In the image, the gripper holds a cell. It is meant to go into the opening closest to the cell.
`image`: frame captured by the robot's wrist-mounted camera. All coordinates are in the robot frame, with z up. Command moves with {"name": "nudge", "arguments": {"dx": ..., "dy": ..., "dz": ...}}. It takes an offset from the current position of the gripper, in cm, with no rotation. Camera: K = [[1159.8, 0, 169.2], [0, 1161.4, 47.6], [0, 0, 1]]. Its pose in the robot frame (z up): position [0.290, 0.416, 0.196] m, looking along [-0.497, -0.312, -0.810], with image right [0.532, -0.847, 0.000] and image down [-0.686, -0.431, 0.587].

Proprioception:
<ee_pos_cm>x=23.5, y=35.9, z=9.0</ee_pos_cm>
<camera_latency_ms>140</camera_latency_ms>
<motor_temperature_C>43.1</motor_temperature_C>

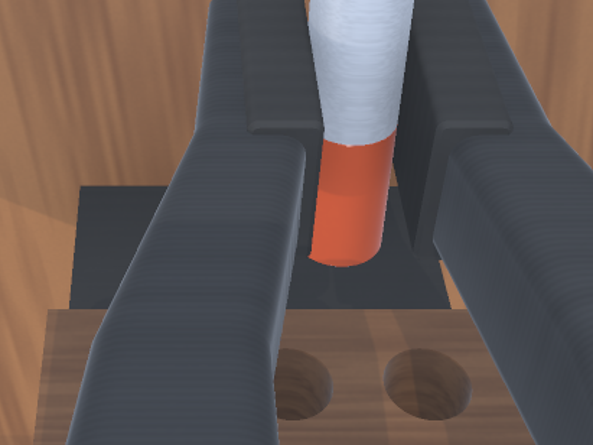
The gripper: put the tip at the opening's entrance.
{"name": "nudge", "arguments": {"dx": -2.1, "dy": -0.8, "dz": 0.4}}
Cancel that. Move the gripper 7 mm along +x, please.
{"name": "nudge", "arguments": {"dx": 0.7, "dy": 0.0, "dz": 0.0}}
